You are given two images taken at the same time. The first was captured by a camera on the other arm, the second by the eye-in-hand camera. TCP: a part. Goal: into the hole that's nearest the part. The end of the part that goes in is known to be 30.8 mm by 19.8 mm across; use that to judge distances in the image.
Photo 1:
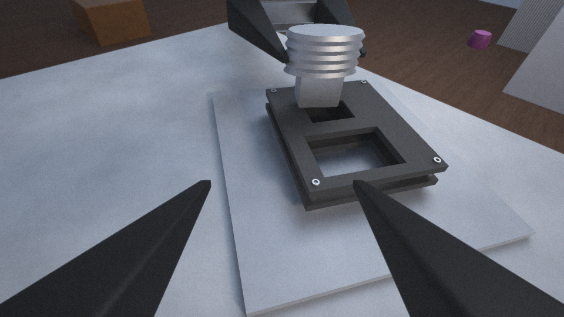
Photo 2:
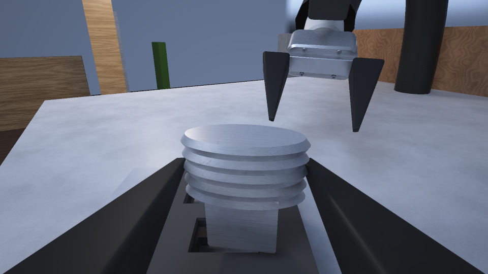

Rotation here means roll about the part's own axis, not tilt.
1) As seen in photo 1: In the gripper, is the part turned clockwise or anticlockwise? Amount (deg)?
Clockwise, 8°
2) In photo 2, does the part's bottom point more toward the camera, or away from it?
Away
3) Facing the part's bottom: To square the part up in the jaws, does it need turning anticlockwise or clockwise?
Clockwise
